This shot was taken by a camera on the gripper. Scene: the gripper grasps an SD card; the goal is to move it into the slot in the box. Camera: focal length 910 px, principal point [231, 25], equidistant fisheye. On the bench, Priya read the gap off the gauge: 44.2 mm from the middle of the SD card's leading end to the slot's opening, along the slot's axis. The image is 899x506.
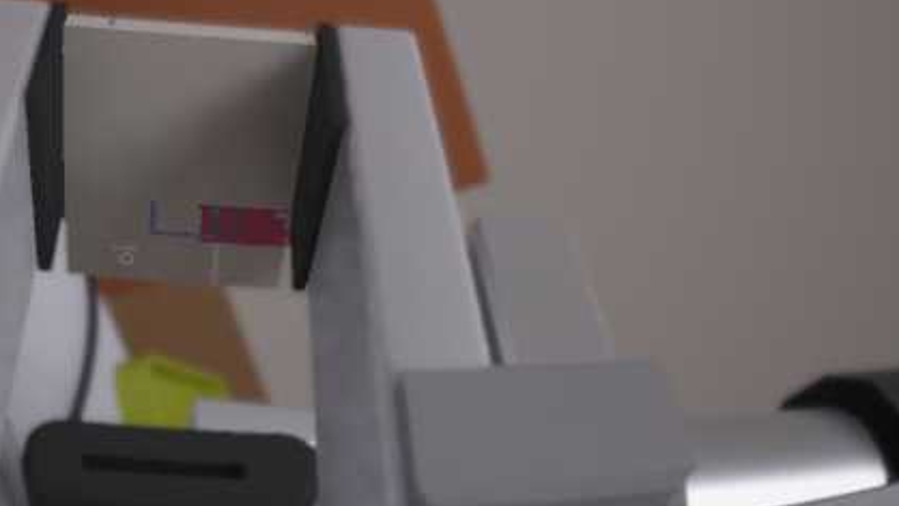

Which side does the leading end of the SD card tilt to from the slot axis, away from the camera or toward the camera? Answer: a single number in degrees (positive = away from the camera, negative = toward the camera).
-6

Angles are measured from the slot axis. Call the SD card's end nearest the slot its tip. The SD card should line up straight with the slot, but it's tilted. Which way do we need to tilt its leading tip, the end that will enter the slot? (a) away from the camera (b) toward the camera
a

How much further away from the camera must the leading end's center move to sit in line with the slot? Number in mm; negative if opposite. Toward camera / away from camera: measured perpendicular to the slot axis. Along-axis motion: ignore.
0.0

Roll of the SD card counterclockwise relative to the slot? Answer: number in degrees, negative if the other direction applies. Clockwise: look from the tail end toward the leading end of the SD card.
0
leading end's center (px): [173, 277]
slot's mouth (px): [162, 466]
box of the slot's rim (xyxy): [79, 452, 243, 477]
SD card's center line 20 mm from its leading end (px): [183, 133]
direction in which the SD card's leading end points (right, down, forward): [-0.09, 0.88, 0.46]
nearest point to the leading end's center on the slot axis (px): [173, 277]
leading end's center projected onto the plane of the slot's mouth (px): [162, 466]
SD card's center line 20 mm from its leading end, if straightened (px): [181, 144]
